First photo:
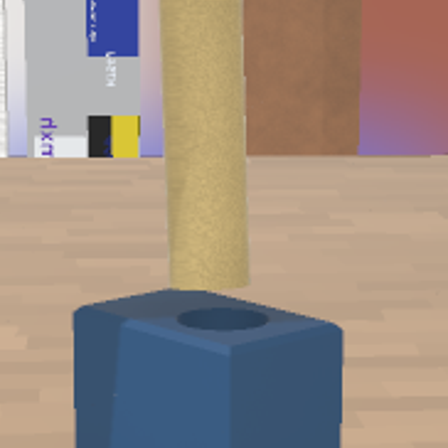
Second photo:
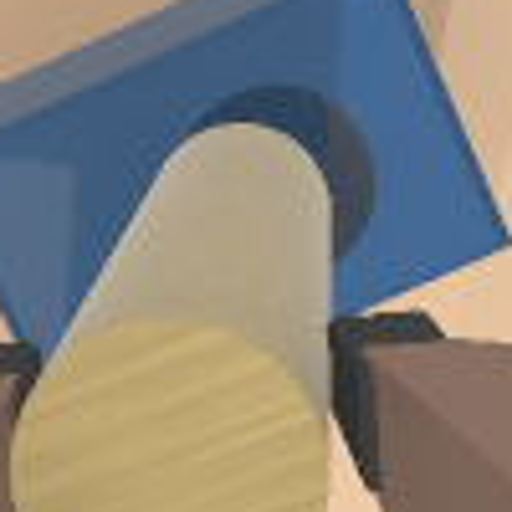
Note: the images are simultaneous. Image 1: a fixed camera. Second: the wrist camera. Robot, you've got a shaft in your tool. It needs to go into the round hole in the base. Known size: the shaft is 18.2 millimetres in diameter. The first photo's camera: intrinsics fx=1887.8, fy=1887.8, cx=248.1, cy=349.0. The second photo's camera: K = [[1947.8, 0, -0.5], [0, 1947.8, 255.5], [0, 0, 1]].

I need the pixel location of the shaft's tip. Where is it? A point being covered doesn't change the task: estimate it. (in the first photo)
(209, 285)

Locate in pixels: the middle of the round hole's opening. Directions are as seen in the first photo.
(222, 319)

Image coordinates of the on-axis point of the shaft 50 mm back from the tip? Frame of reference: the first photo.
(202, 57)

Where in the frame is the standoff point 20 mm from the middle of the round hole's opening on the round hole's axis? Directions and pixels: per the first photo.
(223, 230)

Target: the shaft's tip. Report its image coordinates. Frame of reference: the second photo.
(240, 212)

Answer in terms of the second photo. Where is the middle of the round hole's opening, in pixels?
(275, 185)

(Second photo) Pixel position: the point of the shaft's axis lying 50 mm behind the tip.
(210, 319)

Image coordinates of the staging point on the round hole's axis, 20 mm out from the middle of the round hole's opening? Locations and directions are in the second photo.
(293, 216)

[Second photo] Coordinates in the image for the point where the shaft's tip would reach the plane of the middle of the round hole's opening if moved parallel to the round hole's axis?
(235, 201)

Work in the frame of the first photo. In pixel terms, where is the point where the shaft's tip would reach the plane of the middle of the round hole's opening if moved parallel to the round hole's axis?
(209, 315)

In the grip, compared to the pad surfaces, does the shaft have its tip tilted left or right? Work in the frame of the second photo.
Right

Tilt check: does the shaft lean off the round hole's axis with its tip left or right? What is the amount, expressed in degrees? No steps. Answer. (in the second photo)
Right, 6°

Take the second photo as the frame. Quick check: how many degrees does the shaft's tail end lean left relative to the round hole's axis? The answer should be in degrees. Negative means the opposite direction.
6

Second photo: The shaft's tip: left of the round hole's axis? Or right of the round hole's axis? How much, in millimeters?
Left, 4 mm

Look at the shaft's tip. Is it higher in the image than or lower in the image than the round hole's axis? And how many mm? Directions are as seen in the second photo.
Lower, 2 mm

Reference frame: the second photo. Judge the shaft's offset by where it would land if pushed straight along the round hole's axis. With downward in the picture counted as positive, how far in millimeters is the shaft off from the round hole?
+2 mm

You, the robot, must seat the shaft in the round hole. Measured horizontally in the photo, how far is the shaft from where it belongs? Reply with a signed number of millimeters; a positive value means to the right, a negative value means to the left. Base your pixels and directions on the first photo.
-3 mm

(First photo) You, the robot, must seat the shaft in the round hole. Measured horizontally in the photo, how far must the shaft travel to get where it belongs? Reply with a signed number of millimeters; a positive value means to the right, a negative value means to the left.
+3 mm

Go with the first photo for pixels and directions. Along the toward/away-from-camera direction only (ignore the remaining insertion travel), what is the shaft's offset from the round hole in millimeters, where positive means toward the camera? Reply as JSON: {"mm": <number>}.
{"mm": -3}

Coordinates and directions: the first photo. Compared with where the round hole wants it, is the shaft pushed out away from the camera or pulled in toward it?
Pushed out
